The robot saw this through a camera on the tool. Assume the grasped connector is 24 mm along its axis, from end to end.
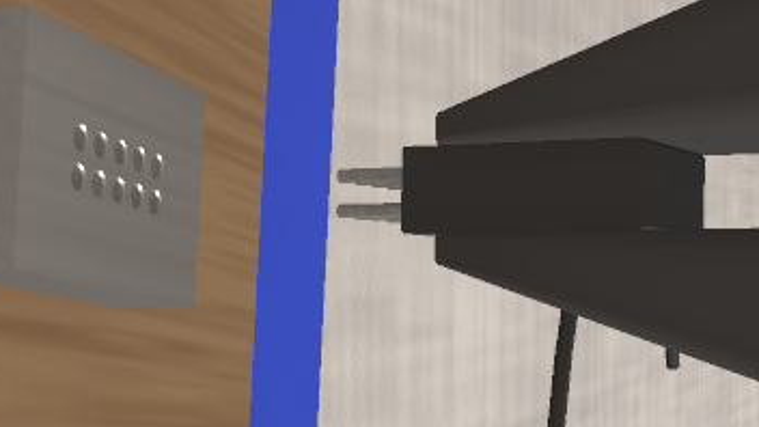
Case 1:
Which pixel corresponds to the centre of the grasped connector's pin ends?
[373, 197]

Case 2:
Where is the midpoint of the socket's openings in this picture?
[119, 171]

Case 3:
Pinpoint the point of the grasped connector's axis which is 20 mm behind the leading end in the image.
[625, 191]

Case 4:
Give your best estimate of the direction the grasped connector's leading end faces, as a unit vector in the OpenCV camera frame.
[-0.89, -0.03, 0.46]

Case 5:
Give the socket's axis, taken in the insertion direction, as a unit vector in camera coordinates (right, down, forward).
[-0.94, -0.03, 0.34]

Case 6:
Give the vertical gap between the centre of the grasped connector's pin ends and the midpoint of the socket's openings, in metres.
0.0109 m

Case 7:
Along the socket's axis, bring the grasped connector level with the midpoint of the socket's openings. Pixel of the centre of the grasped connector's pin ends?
[242, 199]

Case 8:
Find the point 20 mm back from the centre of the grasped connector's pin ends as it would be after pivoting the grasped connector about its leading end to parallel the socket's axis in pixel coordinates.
[635, 195]

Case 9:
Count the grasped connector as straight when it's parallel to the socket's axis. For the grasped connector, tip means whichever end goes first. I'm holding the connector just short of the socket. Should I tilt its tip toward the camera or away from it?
Toward the camera.

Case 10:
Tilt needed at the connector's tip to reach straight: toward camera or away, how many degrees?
Toward, 7°

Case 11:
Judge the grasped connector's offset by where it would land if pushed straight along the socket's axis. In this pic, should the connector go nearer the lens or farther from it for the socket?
Nearer

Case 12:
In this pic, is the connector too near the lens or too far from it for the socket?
Too far

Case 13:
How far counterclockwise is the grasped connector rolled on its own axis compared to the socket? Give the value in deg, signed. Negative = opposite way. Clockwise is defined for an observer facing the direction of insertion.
6

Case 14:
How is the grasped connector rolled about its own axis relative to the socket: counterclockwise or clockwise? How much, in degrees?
Counterclockwise, 6°

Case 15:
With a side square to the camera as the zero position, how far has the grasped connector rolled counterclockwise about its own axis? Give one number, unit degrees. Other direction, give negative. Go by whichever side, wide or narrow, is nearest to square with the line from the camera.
-4
